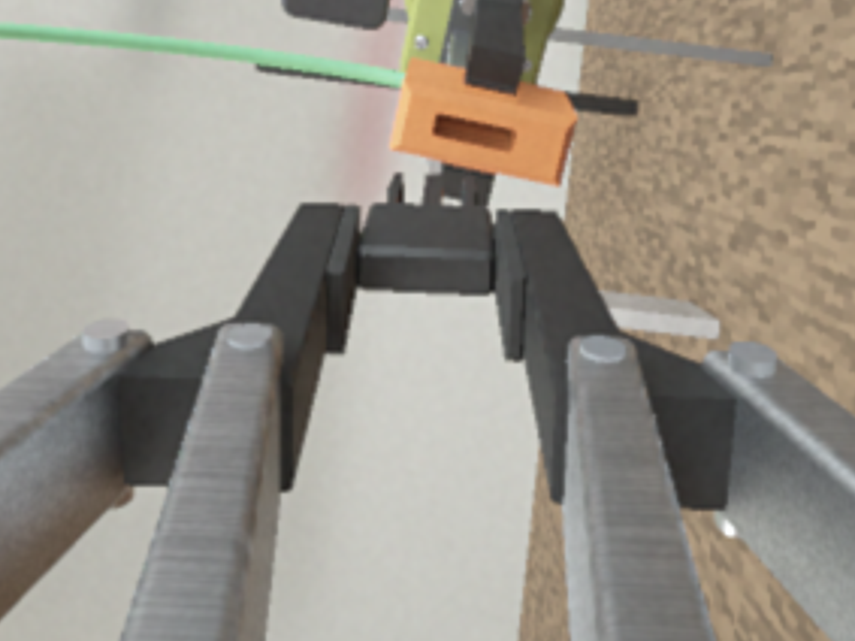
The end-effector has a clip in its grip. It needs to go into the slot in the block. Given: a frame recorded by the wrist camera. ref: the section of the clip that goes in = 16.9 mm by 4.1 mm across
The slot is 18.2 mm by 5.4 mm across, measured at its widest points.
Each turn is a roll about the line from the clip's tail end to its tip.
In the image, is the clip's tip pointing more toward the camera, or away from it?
away
